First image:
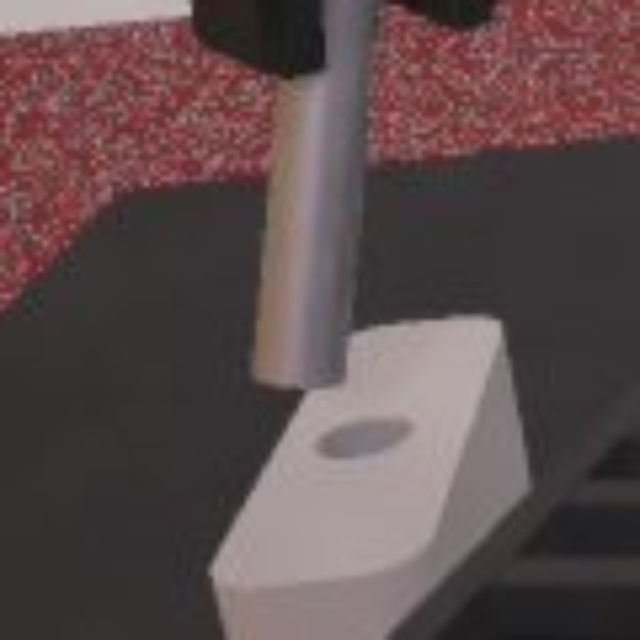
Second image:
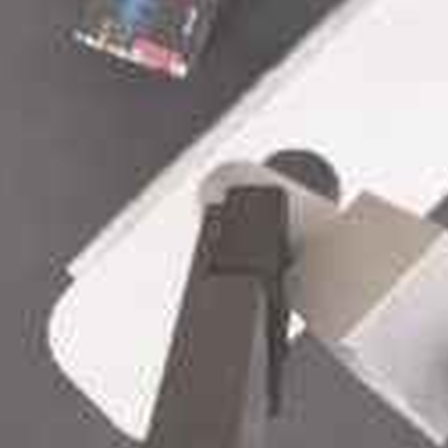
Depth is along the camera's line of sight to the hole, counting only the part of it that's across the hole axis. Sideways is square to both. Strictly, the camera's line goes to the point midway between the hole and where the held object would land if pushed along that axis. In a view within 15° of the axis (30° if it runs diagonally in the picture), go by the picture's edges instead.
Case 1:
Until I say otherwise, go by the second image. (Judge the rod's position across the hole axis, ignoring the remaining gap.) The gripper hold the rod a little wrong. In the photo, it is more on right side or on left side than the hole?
Left side
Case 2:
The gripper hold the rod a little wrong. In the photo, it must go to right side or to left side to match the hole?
Right side
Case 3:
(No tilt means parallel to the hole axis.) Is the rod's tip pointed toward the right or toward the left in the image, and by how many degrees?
Toward the left, 18.7°
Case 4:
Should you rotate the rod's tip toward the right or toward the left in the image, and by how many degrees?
Toward the right, 18.7°
